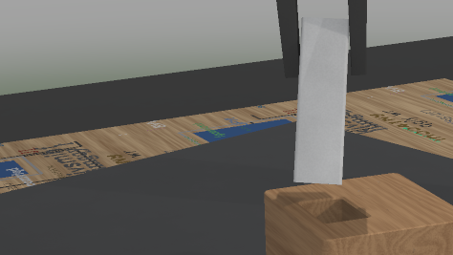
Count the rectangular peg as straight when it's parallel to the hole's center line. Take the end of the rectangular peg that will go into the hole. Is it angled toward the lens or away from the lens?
Toward the lens
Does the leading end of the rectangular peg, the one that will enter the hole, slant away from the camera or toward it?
toward
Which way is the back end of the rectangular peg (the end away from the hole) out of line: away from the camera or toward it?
Away from the camera
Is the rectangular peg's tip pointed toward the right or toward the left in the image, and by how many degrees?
Toward the left, 4°
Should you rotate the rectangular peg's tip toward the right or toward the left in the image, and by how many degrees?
Toward the right, 4°
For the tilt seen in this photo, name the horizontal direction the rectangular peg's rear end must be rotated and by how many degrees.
Left, 4°
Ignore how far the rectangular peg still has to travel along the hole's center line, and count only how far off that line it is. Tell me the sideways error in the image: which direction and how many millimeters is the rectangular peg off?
Left, 6.9 mm
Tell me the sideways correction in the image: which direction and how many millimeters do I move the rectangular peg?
Right, 6.9 mm
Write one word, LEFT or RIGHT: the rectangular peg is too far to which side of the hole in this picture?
LEFT
